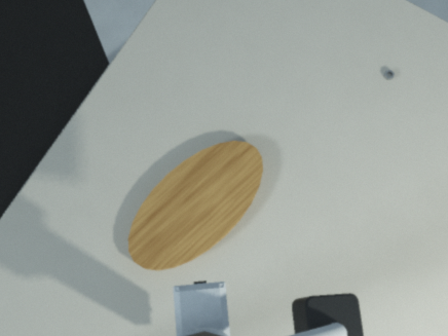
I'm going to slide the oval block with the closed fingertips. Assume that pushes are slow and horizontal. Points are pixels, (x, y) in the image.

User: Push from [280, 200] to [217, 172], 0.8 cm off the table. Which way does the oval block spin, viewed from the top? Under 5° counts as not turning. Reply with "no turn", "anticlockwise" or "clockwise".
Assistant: anticlockwise
